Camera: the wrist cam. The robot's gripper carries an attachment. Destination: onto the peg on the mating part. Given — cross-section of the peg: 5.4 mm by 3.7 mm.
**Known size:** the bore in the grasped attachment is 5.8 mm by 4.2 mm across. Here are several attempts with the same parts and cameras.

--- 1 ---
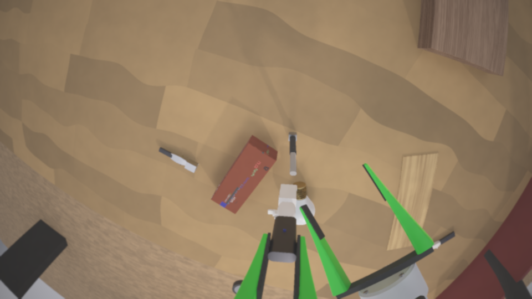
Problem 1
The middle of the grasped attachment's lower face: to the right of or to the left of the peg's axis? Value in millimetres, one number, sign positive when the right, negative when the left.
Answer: -3.5
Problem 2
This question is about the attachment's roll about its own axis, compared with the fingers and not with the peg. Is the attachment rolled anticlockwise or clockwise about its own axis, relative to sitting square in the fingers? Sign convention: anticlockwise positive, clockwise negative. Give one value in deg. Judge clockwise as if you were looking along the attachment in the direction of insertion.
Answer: 0
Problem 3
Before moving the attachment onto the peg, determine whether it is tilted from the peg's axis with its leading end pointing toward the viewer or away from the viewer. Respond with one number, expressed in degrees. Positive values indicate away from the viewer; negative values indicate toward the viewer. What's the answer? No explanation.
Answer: 4
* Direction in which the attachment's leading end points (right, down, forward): [0.12, -0.30, 0.94]

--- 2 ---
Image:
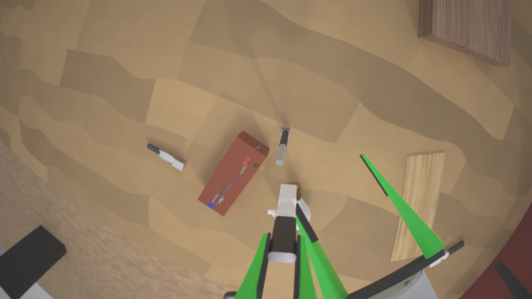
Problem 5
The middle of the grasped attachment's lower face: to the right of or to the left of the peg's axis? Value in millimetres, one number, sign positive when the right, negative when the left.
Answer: 8.6
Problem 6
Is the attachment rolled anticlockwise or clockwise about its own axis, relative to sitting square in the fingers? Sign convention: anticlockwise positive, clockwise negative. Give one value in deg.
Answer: 0
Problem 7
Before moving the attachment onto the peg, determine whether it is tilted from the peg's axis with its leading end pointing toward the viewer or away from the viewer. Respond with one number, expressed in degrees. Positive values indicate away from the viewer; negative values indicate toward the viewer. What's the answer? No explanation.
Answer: 0
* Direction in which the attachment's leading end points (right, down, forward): [0.12, -0.30, 0.94]

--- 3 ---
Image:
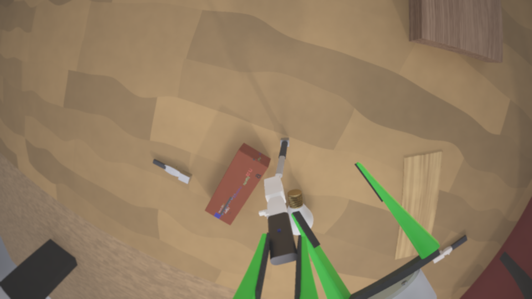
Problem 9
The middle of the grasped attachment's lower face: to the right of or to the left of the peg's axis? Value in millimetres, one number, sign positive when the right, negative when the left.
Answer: -2.8
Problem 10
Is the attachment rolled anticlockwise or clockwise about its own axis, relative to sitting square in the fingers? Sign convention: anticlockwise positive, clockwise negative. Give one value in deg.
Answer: 17
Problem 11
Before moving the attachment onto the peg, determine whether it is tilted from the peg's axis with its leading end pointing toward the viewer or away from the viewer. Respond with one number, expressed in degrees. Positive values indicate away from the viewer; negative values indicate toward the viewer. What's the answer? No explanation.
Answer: -5
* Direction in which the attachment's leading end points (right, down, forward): [-0.05, -0.41, 0.91]
